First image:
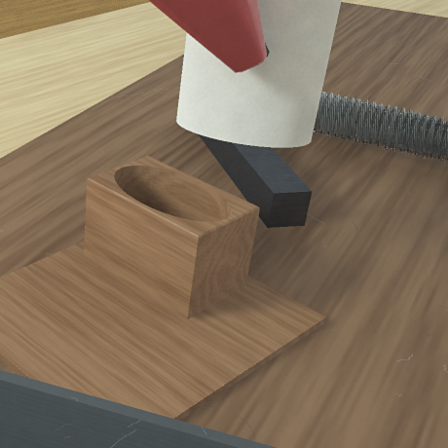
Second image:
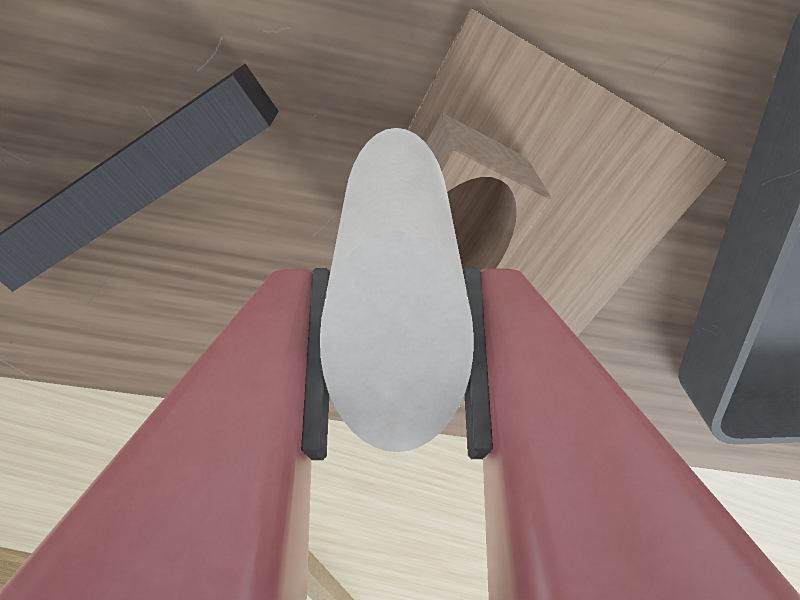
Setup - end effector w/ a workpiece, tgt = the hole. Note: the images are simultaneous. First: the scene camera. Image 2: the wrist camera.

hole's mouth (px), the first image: [170, 191]
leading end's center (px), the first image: [241, 129]
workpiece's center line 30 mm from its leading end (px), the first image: [261, 13]
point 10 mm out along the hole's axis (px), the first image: [174, 157]
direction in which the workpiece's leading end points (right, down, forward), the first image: [-0.01, 0.86, 0.51]
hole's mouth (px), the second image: [454, 251]
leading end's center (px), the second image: [396, 224]
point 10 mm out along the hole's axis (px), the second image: [459, 275]
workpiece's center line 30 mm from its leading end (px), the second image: [396, 321]
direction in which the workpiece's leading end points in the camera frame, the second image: [-0.01, -0.55, 0.83]
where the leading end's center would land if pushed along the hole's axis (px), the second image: [395, 191]
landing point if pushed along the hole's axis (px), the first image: [233, 181]
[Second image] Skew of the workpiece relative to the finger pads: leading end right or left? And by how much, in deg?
0 deg
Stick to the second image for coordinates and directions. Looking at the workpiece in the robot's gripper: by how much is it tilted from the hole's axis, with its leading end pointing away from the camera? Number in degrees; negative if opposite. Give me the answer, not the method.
0
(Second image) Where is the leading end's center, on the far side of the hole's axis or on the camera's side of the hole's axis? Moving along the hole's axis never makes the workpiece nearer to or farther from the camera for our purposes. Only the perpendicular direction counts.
camera's side
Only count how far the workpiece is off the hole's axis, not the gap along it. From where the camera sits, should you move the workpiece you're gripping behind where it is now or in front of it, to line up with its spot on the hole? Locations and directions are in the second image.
Behind
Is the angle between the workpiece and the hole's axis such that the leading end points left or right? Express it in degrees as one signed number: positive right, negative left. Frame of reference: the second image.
1
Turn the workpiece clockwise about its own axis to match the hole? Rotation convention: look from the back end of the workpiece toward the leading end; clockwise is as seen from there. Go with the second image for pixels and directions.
yes
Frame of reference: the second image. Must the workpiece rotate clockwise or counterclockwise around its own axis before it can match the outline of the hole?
clockwise
